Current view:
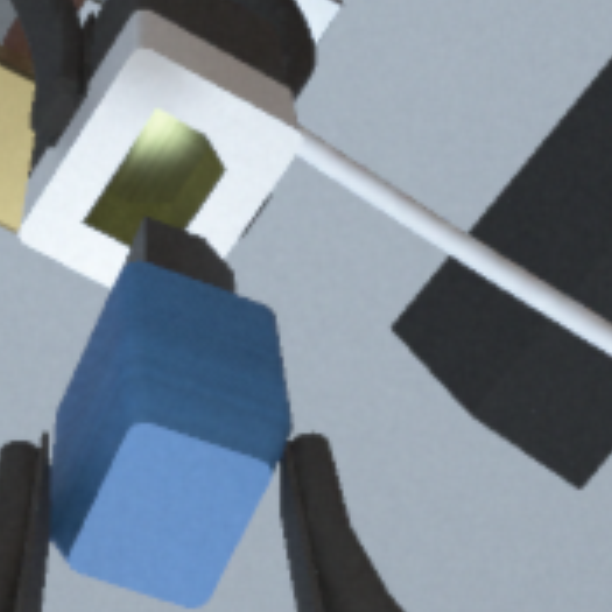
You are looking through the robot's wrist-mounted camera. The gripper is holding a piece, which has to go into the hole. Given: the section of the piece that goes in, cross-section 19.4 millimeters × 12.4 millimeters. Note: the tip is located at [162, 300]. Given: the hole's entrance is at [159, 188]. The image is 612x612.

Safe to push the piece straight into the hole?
No. Roll the piece 9° clockwise, as seen from its rear end. Then guide it straight in.
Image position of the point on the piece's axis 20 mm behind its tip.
[165, 397]
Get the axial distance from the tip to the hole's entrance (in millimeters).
29.4
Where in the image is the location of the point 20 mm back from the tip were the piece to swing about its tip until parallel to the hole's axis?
[165, 397]
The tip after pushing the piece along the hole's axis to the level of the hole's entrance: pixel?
[159, 188]
